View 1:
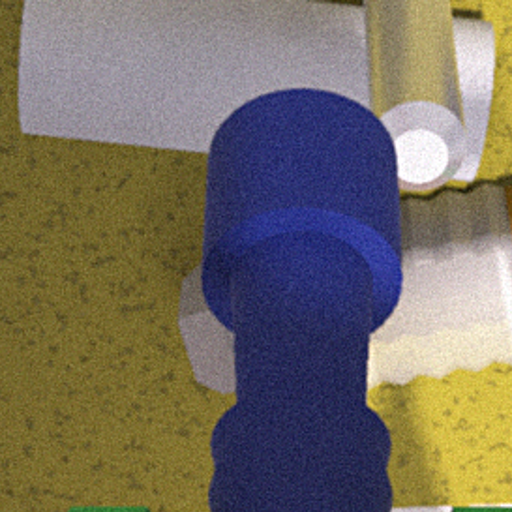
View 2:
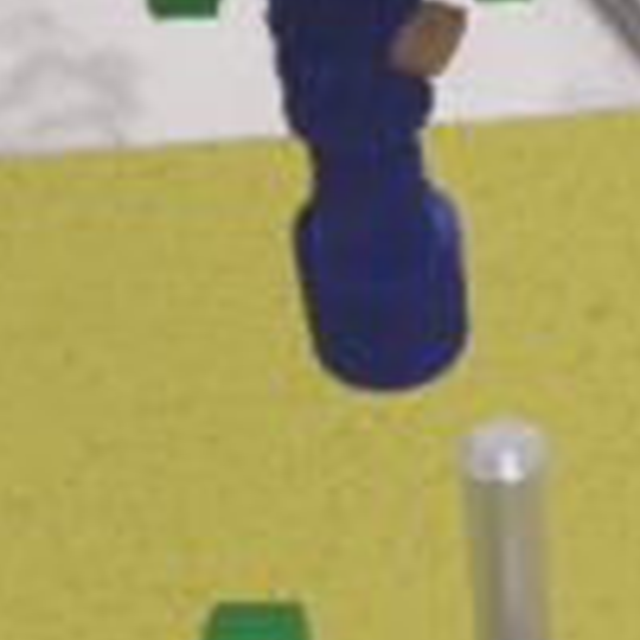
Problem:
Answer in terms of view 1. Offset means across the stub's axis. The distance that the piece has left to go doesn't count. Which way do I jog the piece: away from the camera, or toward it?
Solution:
away
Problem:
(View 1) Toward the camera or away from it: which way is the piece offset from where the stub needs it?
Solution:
Toward
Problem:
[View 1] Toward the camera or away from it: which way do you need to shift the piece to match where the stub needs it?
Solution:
Away
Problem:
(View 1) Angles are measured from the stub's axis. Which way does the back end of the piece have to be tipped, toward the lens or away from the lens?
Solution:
Toward the lens
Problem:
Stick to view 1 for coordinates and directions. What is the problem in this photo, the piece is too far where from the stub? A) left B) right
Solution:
A
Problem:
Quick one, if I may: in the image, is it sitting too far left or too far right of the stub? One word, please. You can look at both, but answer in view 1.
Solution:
left
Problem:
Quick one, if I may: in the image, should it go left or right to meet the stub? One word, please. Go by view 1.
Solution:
right
